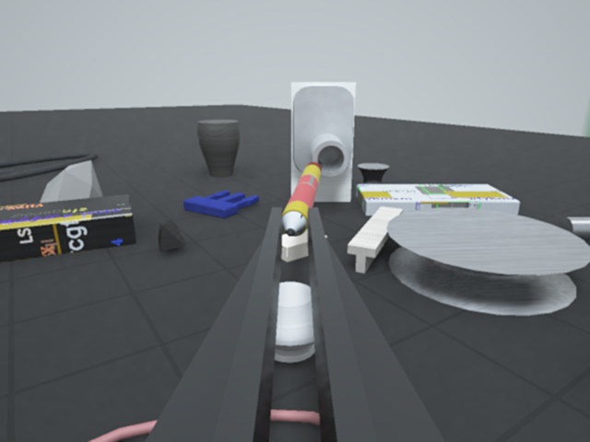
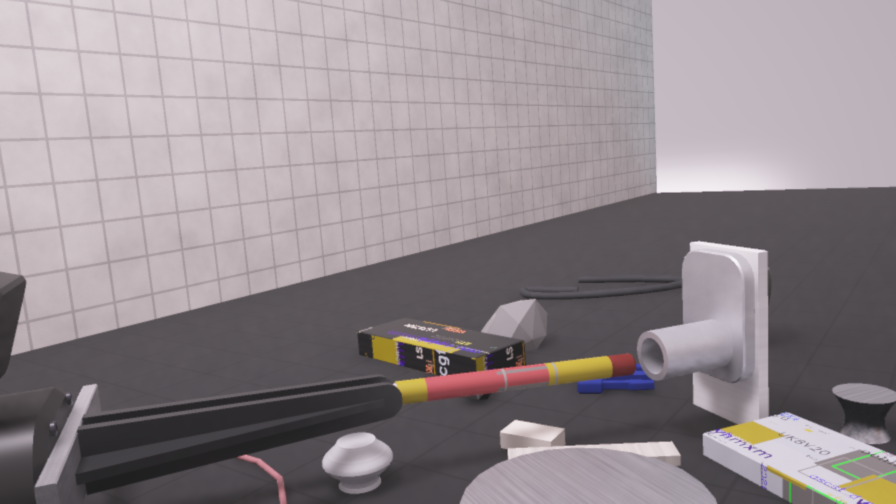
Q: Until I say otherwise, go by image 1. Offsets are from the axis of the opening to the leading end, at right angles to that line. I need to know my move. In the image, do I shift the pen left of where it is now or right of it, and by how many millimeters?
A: Right of it, 10.9 mm
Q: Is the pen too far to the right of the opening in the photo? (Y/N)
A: N
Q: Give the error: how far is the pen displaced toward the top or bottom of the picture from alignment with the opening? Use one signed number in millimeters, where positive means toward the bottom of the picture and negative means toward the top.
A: +6.1 mm
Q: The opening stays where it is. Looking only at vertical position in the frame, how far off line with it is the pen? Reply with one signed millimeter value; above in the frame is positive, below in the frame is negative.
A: -6.1 mm
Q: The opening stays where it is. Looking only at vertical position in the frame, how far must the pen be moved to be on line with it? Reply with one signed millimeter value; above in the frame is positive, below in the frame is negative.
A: +6.1 mm
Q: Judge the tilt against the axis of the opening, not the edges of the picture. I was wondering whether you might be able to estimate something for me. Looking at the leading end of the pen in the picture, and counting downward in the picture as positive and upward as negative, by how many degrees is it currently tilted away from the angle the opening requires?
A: +2°
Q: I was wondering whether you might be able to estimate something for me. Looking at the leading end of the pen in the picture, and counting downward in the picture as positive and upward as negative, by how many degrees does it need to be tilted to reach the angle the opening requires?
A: -2°
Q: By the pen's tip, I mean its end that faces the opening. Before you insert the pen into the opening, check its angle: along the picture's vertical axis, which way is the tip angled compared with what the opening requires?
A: Down
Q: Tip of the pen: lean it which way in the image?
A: Left
